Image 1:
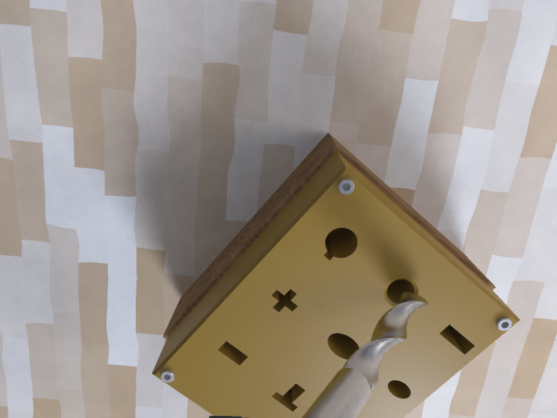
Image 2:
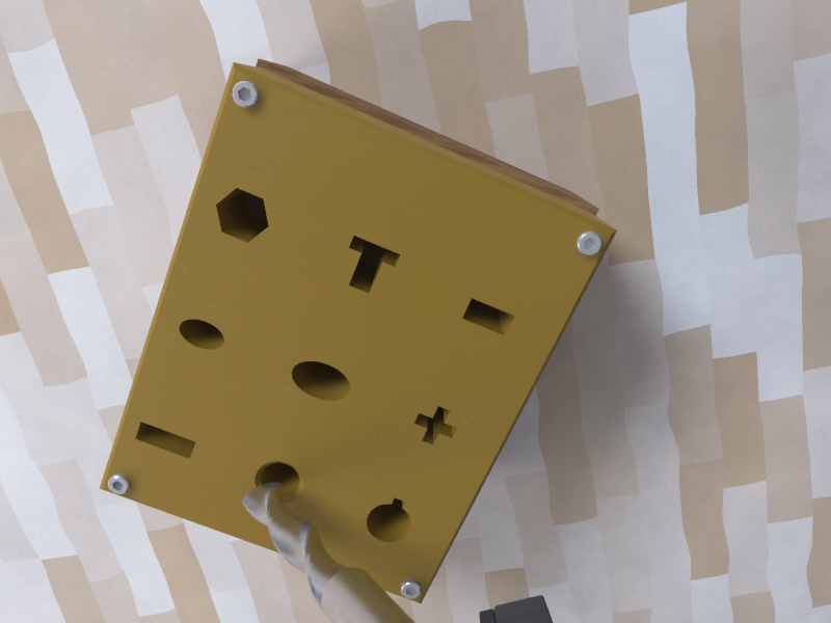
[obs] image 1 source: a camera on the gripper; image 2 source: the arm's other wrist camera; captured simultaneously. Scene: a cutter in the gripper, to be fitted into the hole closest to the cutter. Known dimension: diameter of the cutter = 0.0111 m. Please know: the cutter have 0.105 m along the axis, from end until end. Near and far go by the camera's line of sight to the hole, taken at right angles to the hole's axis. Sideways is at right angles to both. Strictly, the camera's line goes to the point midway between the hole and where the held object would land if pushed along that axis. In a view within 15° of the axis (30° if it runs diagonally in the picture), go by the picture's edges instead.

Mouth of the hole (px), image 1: [401, 293]
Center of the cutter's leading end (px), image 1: [414, 299]
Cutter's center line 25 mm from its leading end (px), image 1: [392, 329]
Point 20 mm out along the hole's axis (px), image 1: [415, 319]
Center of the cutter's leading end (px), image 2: [261, 493]
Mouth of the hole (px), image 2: [279, 482]
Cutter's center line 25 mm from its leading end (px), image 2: [291, 528]
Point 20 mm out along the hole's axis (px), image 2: [262, 526]
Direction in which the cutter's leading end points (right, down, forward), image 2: [-0.49, -0.10, 0.86]
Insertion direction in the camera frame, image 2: [0.02, -0.30, 0.95]
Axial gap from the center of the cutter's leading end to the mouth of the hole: 4.2 mm
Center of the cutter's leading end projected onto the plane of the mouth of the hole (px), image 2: [265, 485]
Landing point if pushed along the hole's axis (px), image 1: [411, 293]

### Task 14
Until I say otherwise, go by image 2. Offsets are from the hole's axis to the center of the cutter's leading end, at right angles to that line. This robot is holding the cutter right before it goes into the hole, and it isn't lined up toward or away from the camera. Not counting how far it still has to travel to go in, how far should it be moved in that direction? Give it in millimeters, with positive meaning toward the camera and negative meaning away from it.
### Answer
+2.4 mm

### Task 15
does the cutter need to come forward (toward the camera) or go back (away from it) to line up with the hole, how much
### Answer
forward, 2.4 mm

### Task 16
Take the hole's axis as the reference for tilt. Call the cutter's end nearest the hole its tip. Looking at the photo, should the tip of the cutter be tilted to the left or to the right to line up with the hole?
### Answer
To the right.

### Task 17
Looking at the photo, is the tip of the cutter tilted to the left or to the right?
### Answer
To the left.

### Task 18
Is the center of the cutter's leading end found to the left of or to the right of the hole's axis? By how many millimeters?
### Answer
3.4 mm left

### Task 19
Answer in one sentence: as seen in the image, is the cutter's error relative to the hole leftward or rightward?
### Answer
Its error is leftward.

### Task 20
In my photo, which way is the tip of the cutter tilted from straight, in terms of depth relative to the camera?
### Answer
Away from the camera

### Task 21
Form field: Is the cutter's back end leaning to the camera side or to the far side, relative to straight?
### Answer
The back end leans 23° to the camera side.
